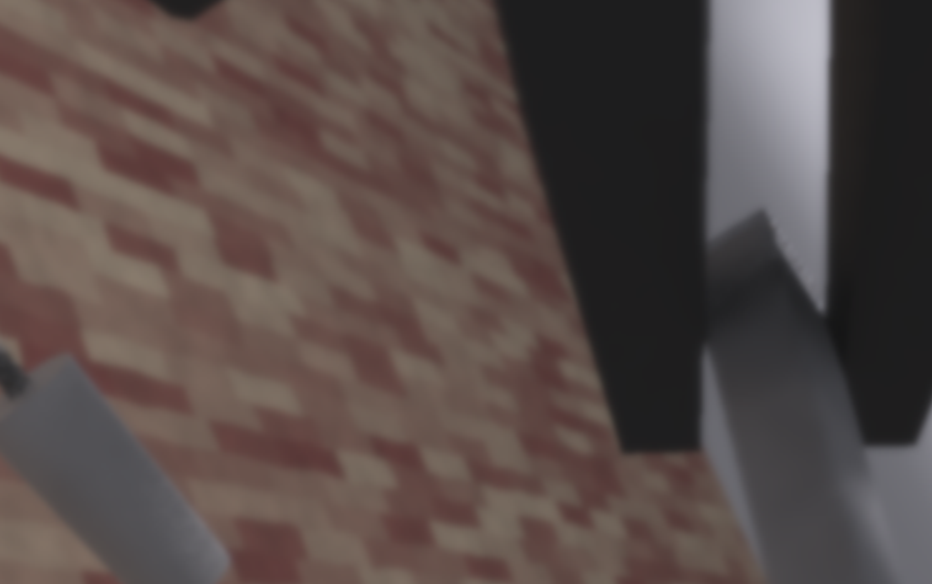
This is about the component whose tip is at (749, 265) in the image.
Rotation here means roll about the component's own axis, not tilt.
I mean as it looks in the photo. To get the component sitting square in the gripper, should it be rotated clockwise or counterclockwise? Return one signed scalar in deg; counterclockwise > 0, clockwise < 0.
-31
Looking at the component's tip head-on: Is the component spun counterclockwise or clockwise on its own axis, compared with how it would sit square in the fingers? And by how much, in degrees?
31 degrees clockwise
